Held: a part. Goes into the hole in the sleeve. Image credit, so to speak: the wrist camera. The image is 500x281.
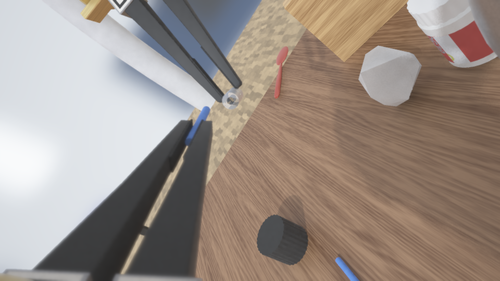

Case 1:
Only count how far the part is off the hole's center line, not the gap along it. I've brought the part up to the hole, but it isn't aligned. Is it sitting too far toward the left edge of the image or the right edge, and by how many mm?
The left edge, 9.5 mm
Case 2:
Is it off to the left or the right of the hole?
left
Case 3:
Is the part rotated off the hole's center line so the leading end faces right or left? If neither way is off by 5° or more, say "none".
none
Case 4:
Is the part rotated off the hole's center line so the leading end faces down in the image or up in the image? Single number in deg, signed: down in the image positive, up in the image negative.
-8
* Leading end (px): x=206, y=109
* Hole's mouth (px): x=230, y=101
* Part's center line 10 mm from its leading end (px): x=203, y=116
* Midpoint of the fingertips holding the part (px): x=197, y=125
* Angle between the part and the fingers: 0°
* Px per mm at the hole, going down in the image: 1.6
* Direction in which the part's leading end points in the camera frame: [0.05, -0.45, 0.89]
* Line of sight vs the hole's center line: 15°
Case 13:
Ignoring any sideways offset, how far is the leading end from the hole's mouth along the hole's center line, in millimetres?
Hard to tell from nearly end-on: roughly 19 to 38 mm. A side view would settle it.
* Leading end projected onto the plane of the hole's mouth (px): x=215, y=101
